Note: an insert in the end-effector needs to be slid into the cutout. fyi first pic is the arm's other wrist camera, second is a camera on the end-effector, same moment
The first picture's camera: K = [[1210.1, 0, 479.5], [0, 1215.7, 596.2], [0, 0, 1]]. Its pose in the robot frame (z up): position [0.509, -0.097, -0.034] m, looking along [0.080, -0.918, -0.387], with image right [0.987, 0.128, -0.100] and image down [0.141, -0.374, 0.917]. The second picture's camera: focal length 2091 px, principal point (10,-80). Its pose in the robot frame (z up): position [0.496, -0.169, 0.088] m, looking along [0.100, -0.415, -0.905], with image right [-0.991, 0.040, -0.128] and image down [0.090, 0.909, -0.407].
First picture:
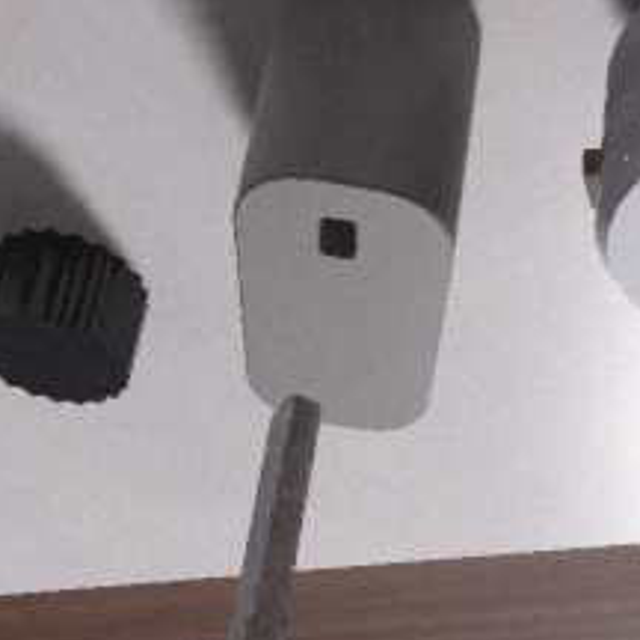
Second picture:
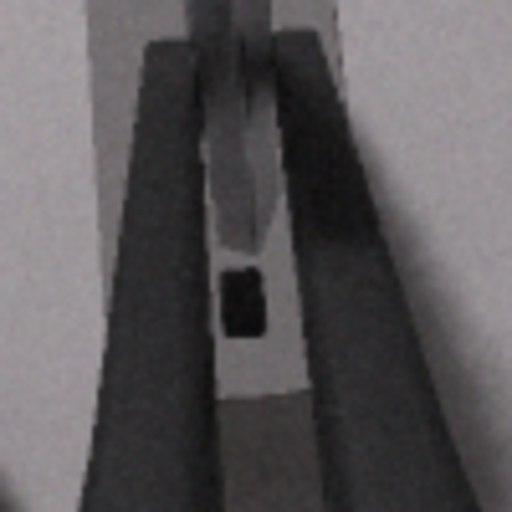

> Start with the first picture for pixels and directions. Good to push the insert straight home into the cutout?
No. Turn the insert 23 degrees counterclockwise, as seen from its rear end. Shift the insert 1.1 mm right and 2.4 mm to the near side. Then guide it straight in.
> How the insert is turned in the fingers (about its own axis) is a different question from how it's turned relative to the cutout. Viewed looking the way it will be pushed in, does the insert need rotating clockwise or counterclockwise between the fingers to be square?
counterclockwise
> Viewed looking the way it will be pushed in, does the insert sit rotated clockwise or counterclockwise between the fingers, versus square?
clockwise
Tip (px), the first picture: (297,409)
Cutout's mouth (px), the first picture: (337,238)
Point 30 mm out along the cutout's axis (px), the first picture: (300,445)
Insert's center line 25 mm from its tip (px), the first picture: (261,601)
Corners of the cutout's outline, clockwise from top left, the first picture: (318,215), (357,222), (355,260), (318,254)
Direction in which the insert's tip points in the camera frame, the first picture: [0.10, -0.92, 0.39]
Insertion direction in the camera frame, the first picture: [0.10, -0.92, 0.39]
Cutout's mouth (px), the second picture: (242,302)
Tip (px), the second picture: (247,218)
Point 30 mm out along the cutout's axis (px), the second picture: (233,225)
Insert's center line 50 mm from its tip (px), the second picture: (231,31)
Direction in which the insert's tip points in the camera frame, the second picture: [0.13, 0.41, 0.90]
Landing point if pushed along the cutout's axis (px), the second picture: (253,280)
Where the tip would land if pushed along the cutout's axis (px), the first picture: (326,248)
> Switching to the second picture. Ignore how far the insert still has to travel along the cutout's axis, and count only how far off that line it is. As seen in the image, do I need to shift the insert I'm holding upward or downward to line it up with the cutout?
downward
